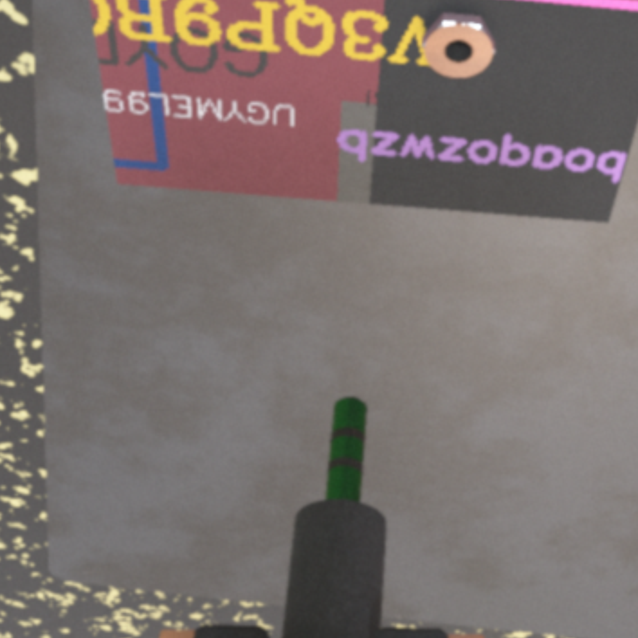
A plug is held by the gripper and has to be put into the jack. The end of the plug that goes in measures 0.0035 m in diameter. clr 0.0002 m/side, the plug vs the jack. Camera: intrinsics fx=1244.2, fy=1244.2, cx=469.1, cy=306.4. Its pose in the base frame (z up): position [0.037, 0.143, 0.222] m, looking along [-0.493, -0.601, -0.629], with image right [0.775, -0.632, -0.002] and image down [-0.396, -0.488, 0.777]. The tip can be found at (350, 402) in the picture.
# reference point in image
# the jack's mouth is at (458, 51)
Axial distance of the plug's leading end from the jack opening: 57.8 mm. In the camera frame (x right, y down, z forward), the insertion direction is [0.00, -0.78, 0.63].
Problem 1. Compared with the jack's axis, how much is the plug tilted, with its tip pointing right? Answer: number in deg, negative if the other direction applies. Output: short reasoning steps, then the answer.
Tip at (350, 402)
20 mm back along its center line: (336, 579)
If it were straight, that would be at (337, 579)
The difference has a component of 1.6 px left
At about 10.71 px/mm, that's 1.6 / 10.71 = 0.1 mm
Its tail end leans asin(0.1 / 20) = 0° that way
=> 0
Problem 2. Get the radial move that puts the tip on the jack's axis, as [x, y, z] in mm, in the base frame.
[7.6, -7.7, 0.0]
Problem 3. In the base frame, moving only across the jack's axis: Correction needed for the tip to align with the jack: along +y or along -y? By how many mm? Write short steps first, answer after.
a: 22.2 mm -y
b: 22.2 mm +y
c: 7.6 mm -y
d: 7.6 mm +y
Move right ≈ 10.8 mm, along [0.73, -0.68, 0.00]
Move farther from the camera ≈ 0.4 mm, along [-0.68, -0.73, 0.00]
y: 10.8 × -0.68 + 0.4 × -0.73 = -7.6 mm
=> c
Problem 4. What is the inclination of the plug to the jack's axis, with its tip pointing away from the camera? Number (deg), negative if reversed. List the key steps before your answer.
Tip at (350, 402)
20 mm back along its center line: (336, 579)
If it were straight, that would be at (337, 579)
The difference has a component of 0.0 px farther from the camera
At about 4.89 px/mm, that's 0.0 / 4.89 = 0.0 mm
Its tail end leans asin(0.0 / 20) = 0° that way
=> 0
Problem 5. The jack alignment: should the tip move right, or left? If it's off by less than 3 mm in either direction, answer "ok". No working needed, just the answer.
Right
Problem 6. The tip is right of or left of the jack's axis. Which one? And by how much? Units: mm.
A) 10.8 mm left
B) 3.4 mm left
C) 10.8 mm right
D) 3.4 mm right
A
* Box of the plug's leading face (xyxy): [339, 396, 362, 409]
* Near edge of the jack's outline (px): (459, 39)
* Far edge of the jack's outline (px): (457, 62)
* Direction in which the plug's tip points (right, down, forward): [0.01, -0.78, 0.63]
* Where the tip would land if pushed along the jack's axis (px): (377, 44)
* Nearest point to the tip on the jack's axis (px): (454, 409)
